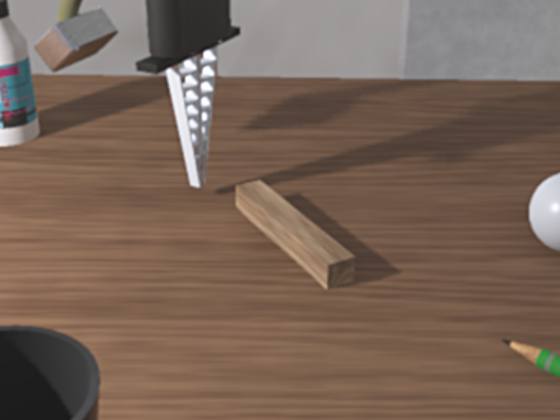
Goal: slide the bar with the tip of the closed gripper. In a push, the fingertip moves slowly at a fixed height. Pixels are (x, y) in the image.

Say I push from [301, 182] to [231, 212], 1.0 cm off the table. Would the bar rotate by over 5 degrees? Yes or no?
Yes
